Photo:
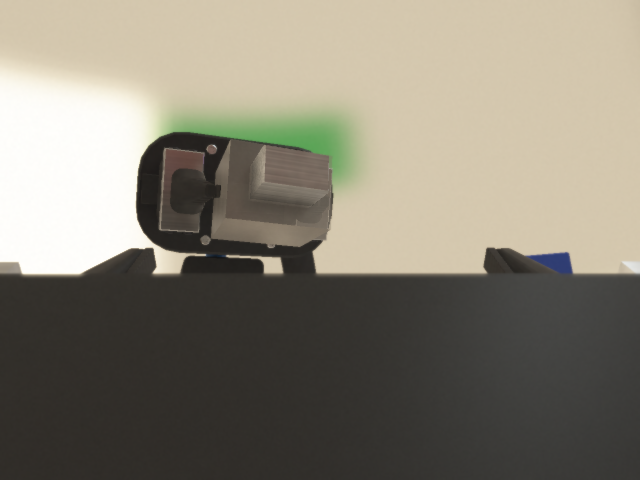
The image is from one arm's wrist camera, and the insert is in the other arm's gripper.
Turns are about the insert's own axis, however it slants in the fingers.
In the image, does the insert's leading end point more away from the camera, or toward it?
toward
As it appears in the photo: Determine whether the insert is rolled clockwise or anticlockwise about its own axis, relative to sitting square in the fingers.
clockwise
